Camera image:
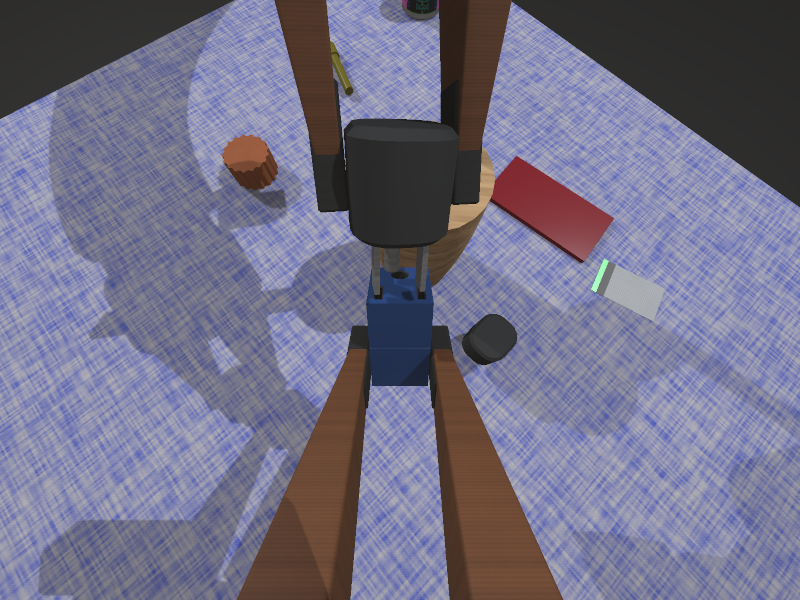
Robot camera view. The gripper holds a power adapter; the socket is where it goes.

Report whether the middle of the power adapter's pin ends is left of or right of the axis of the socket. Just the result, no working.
Left
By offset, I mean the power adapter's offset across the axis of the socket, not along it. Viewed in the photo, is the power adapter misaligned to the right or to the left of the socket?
Left
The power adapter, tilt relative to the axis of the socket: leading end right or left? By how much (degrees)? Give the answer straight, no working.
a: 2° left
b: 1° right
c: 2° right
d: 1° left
a
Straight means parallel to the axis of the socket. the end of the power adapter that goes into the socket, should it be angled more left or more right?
right
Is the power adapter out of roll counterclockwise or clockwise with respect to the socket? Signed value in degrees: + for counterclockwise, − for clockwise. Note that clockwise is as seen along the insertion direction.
10
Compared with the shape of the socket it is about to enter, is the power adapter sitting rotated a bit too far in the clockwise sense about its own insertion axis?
No
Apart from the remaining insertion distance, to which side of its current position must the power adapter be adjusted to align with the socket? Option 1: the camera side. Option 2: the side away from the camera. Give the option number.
2
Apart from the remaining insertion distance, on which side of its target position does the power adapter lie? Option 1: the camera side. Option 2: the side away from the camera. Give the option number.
1
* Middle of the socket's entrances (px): [399, 283]
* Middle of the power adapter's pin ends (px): [395, 279]
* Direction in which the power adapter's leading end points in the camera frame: [-0.03, 0.83, 0.56]
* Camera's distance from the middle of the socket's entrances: 10.1 cm
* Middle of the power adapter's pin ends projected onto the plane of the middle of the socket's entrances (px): [395, 290]
